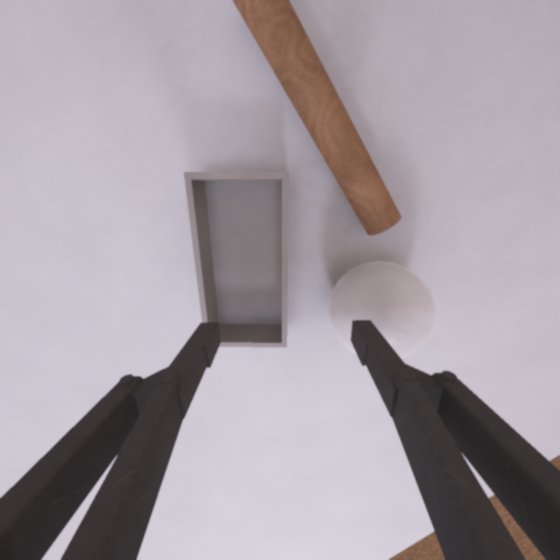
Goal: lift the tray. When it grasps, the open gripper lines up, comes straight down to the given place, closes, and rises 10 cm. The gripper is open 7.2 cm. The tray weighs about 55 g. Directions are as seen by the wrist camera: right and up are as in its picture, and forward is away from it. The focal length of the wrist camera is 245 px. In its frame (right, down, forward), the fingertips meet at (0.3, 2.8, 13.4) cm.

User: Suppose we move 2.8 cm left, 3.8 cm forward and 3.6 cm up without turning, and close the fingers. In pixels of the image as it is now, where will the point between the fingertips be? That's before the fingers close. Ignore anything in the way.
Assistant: (244, 269)

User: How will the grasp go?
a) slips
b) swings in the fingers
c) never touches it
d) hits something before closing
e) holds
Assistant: e

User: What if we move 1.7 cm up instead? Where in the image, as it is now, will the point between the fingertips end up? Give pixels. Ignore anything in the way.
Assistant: (285, 300)

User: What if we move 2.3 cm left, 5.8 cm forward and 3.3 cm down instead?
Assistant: (254, 358)

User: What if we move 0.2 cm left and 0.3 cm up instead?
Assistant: (281, 325)

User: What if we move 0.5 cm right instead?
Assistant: (294, 331)
